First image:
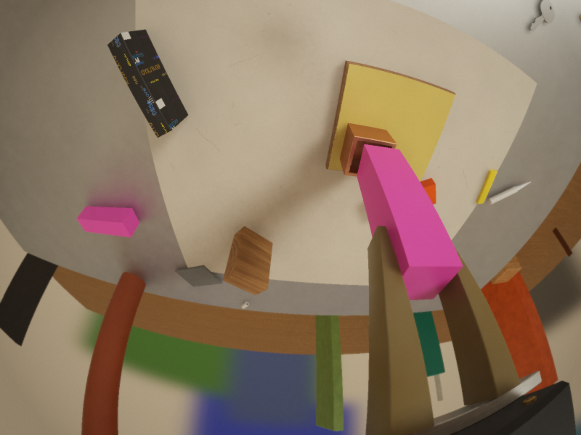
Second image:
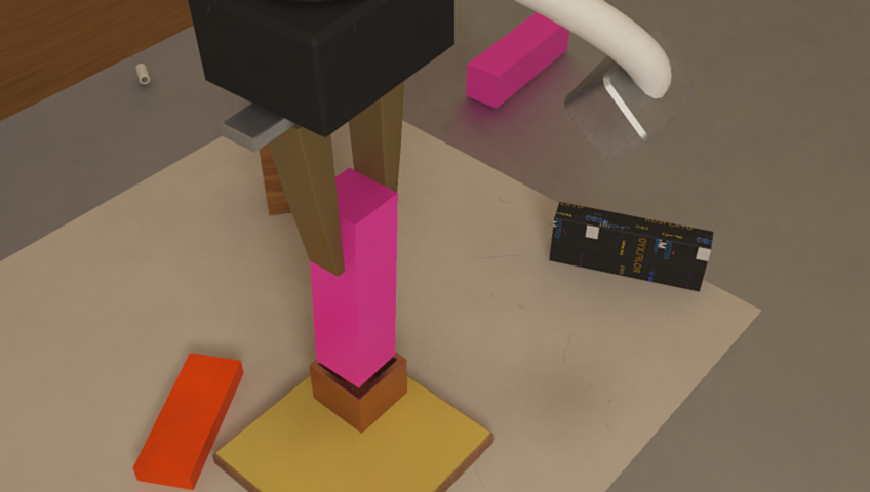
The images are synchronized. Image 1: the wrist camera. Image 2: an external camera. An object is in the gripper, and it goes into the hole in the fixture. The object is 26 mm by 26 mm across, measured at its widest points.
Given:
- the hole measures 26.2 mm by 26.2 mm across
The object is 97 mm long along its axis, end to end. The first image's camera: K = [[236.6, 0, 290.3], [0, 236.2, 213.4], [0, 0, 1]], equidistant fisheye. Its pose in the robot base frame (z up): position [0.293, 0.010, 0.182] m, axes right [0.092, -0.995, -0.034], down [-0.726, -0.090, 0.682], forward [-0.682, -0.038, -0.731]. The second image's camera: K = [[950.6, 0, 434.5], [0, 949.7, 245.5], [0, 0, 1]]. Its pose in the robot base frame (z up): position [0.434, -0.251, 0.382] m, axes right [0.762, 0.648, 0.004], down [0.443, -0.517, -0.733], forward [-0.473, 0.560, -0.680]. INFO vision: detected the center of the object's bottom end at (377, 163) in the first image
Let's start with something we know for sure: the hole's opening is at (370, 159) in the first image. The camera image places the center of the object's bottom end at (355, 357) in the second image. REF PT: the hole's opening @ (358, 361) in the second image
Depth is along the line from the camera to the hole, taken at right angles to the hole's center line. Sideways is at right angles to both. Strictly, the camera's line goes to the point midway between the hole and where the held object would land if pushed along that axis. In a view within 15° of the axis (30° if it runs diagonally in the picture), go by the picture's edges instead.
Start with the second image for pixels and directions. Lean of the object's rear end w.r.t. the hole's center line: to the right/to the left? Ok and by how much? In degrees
2° right

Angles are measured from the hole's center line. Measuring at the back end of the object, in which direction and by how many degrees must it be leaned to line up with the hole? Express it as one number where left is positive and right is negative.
+2°

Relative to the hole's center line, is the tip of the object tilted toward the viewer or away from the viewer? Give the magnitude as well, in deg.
1° toward

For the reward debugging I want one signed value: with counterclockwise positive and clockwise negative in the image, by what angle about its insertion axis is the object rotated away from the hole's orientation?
3°

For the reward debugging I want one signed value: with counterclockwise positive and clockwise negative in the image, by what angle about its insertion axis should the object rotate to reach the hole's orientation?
-3°

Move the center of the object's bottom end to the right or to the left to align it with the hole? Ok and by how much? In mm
0.8 mm right

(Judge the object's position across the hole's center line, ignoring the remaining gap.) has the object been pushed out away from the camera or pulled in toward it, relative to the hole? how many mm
pulled in toward the camera, 3.8 mm

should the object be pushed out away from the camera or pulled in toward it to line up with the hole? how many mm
pushed out away from the camera, 3.8 mm

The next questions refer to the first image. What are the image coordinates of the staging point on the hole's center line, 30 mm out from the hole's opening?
(381, 183)

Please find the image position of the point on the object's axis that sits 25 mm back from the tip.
(386, 183)

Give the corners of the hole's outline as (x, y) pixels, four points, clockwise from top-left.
(357, 141), (391, 147), (381, 176), (349, 172)

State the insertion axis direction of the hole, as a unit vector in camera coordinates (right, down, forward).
[0.03, -0.68, 0.73]

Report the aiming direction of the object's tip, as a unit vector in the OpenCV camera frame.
[0.07, -0.67, 0.74]

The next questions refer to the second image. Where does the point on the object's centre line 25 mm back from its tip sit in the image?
(355, 320)

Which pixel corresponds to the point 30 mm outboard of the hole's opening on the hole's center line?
(354, 318)

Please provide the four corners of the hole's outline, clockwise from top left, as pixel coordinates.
(318, 364), (357, 332), (396, 359), (358, 392)

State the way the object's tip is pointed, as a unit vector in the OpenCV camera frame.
[-0.04, 0.74, 0.67]

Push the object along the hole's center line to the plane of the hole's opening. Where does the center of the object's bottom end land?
(356, 368)

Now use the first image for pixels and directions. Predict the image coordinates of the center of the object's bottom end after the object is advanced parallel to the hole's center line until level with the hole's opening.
(375, 157)

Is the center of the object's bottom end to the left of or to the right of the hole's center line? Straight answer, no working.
Right

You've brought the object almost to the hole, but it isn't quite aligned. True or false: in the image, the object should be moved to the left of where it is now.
True
